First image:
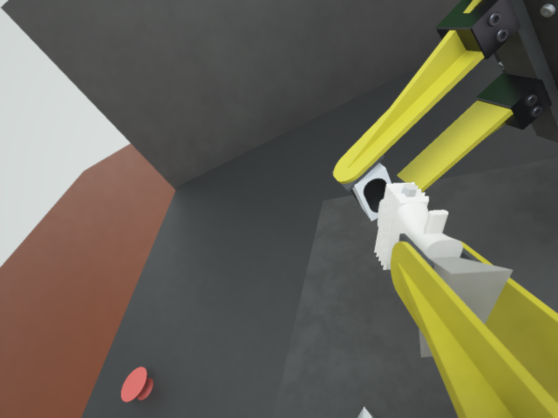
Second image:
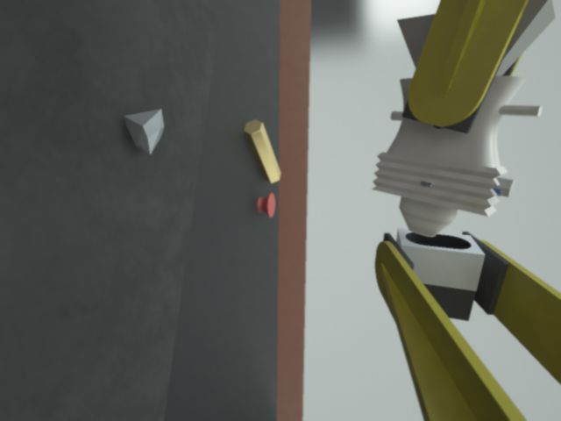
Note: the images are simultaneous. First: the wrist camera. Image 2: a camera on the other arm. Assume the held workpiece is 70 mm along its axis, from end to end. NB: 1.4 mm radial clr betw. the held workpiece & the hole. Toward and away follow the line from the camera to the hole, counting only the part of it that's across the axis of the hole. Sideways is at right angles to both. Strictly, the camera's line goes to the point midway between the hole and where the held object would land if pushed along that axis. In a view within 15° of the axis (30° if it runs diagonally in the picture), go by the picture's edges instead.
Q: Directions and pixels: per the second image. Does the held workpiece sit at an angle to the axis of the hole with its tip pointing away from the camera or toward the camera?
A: toward

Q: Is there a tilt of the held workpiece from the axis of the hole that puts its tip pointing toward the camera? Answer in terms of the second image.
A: yes

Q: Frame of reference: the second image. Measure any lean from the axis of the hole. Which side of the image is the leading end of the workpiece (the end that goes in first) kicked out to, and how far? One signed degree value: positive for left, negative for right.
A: 3.0°

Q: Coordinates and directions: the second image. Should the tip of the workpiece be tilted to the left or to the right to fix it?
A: The tip should be tilted to the right.

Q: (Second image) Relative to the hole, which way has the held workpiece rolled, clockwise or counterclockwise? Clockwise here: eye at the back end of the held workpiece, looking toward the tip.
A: clockwise

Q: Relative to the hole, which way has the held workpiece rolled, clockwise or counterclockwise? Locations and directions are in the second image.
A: clockwise

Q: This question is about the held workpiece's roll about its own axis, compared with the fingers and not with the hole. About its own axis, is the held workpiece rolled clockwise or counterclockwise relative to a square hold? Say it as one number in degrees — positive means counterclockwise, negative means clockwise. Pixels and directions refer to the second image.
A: 0.4
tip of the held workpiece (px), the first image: (383, 206)
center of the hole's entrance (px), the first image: (378, 196)
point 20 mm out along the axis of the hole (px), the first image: (396, 217)
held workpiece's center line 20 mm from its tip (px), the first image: (398, 228)
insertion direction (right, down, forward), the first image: [-0.15, -0.53, 0.83]
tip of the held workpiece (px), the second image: (421, 232)
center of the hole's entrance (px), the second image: (437, 240)
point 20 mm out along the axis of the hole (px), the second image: (447, 187)
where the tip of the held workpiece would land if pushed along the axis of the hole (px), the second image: (420, 238)
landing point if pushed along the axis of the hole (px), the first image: (381, 204)

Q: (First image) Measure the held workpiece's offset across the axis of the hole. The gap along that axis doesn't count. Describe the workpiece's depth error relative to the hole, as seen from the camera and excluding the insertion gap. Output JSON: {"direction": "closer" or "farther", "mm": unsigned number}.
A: {"direction": "farther", "mm": 5.6}

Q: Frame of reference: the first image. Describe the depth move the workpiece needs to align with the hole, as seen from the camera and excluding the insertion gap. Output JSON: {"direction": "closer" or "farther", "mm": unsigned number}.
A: {"direction": "closer", "mm": 5.6}

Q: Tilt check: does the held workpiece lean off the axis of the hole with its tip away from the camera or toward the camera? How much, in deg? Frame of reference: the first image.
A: away, 4.5°
